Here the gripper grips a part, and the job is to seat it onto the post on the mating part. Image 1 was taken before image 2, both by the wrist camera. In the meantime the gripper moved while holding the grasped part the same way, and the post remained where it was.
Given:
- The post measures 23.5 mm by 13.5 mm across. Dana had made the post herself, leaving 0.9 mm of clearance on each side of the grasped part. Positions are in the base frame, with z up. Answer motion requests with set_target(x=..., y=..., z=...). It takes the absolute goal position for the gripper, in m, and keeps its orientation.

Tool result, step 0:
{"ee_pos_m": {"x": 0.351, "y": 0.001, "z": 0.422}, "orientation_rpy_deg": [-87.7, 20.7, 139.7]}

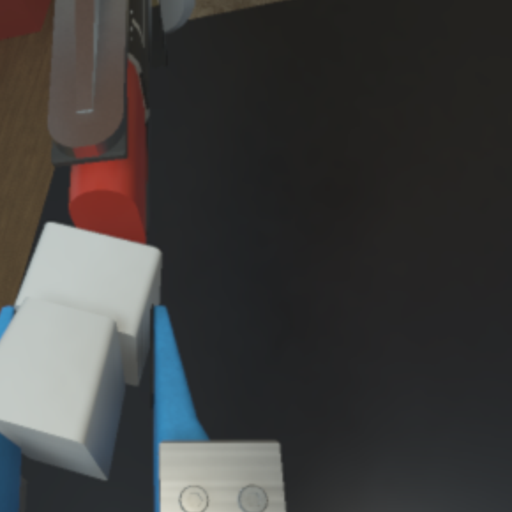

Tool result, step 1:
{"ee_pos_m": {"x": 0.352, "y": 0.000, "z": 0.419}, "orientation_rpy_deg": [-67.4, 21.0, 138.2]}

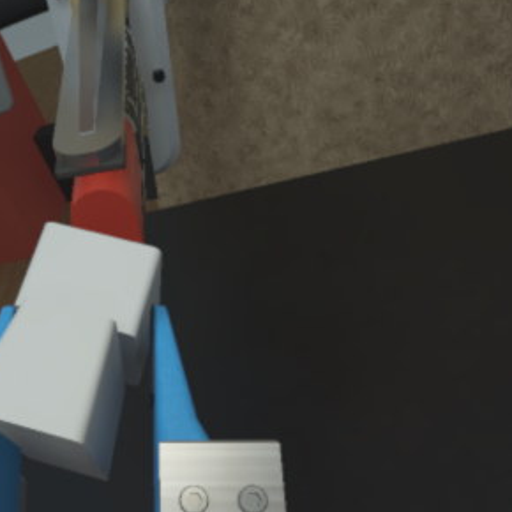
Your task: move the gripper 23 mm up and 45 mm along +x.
set_target(x=0.397, y=0.000, z=0.442)
